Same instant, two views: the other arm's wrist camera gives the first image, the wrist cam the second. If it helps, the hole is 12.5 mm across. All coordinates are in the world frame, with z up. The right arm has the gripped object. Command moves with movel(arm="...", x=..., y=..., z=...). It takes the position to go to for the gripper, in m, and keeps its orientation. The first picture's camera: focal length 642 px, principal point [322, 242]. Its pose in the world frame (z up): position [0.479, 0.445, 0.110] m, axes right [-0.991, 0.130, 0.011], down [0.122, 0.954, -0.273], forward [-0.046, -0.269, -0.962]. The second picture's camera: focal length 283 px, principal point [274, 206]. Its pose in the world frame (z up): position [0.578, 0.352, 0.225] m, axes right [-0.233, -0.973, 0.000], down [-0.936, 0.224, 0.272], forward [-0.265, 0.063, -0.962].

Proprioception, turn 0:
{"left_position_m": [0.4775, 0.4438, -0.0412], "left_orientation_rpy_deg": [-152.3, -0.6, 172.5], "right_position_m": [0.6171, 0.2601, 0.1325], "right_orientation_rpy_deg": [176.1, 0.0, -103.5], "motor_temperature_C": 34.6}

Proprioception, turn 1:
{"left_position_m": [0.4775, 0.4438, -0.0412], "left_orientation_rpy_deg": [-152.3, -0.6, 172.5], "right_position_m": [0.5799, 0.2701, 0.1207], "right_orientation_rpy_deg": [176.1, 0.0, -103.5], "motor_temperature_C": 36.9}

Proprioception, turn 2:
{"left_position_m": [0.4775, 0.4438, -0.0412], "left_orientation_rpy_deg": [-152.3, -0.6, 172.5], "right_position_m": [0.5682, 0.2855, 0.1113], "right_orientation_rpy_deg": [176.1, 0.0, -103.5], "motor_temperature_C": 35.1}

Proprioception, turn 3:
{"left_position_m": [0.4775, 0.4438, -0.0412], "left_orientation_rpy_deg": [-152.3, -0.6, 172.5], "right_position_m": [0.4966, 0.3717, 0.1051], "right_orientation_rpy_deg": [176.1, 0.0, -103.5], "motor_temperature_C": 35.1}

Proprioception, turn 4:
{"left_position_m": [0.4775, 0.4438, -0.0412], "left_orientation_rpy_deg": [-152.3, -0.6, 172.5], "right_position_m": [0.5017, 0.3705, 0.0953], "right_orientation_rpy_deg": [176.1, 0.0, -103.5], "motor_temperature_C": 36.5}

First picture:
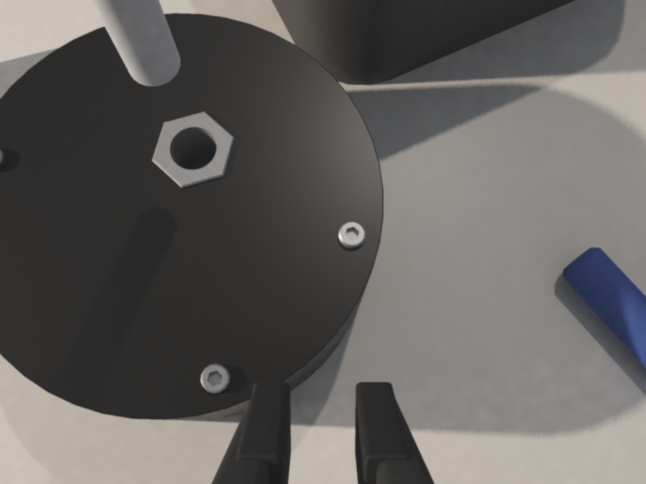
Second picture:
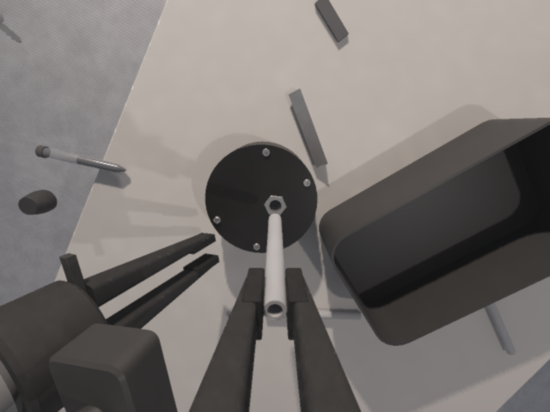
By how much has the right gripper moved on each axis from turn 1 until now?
[-0.0782, 0.1004, -0.0254]

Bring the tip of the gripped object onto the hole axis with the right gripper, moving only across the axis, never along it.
movel(arm="right", x=0.5016, y=0.3701, z=0.0953)

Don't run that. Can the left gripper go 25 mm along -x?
movel(arm="left", x=0.4525, y=0.4438, z=-0.0412)

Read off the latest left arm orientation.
[-152.3, -0.6, 172.5]
